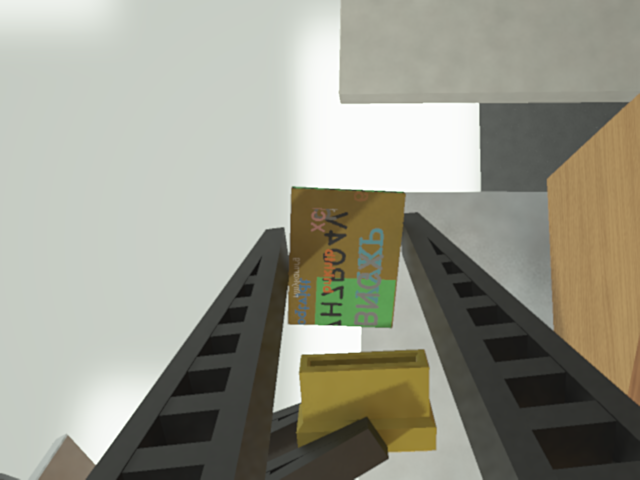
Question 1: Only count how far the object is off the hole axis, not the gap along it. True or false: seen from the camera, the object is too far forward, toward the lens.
False

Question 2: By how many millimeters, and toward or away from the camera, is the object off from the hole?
3 mm away from the camera.

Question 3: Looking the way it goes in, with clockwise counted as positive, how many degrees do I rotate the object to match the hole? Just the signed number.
+2

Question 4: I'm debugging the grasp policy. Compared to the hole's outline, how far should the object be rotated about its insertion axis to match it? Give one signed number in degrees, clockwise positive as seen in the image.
2°

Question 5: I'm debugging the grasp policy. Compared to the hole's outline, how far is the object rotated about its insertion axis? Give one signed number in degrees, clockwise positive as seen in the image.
-2°

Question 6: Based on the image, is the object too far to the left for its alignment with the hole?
Yes

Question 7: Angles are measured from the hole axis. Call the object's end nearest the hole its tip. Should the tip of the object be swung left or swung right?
It should be swung right.
